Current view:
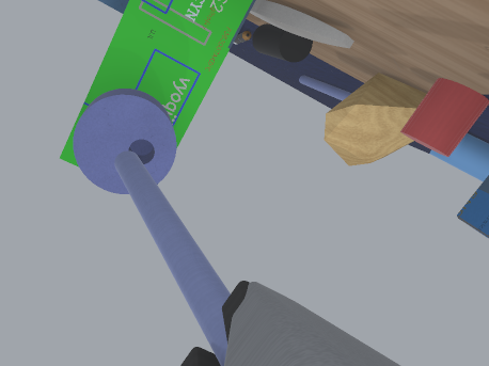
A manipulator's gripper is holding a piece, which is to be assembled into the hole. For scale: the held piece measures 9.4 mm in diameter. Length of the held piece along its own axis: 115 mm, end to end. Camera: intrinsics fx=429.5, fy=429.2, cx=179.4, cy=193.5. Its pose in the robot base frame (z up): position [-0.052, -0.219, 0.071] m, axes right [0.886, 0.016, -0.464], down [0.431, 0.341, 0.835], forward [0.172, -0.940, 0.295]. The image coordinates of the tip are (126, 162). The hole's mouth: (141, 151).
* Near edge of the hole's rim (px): (142, 139)
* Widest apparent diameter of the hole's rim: 26 px
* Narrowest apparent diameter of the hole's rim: 25 px
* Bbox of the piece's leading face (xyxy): [114, 150, 139, 173]
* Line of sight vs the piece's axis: 28 degrees
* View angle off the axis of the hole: 16 degrees
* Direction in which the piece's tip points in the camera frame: [-0.34, -0.46, 0.82]
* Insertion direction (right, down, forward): [-0.08, -0.37, 0.93]
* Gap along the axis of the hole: 24.8 mm
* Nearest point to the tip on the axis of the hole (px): (141, 170)
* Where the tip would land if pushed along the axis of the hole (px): (128, 144)
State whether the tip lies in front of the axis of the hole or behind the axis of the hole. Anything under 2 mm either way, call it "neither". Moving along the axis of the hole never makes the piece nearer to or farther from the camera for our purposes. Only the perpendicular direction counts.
In front
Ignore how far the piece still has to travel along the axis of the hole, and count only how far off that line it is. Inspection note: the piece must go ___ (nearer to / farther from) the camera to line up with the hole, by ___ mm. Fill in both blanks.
Farther from, 2.8 mm
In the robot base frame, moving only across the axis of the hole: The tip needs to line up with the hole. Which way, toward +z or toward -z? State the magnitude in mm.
+z, 0.5 mm
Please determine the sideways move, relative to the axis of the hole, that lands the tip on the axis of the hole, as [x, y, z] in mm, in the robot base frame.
[6.2, -0.4, 0.5]
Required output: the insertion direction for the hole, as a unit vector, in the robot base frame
[-0.07, -1.00, 0.00]
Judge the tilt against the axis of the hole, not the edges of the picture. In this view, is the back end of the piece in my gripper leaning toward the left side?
No
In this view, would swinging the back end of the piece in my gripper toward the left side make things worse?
No
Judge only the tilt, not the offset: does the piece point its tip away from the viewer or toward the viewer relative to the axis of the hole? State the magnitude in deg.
Toward, 6 degrees
